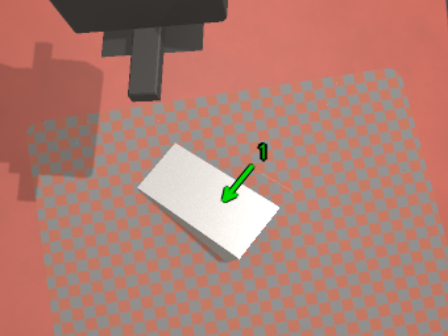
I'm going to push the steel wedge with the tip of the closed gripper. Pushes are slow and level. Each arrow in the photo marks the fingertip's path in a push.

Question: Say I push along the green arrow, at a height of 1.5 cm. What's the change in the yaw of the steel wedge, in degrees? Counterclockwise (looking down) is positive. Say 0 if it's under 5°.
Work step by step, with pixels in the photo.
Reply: The push goes from (251, 166) to (224, 199).
In the photo, it goes mostly down.
The center of mass is at (216, 209).
The push's line passes through the center of mass.
Pushing down, through the center of mass, slides it with almost no turn.
Answer: 0
